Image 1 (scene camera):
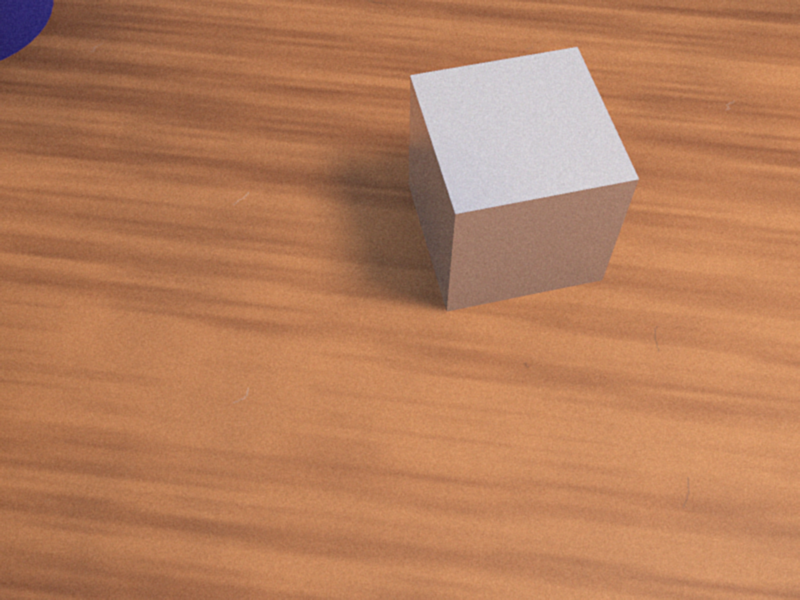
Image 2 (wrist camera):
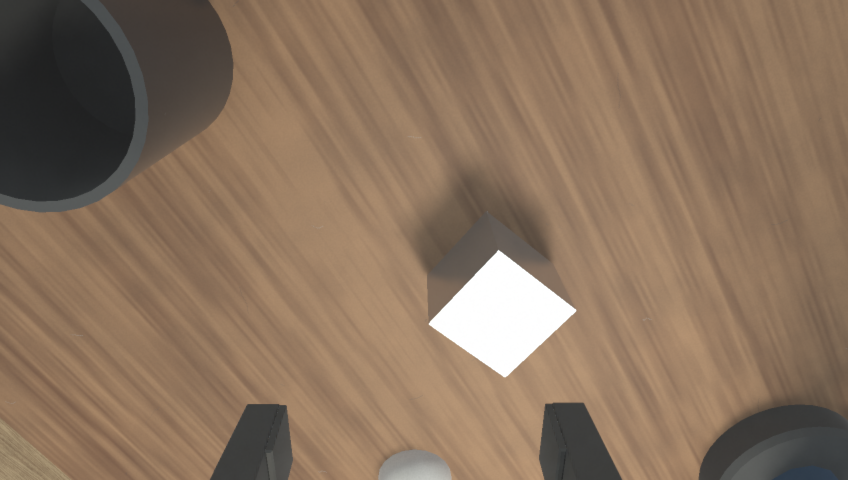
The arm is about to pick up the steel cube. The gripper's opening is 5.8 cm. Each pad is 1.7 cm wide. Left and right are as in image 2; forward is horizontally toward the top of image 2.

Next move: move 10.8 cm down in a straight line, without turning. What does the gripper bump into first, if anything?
The steel cube
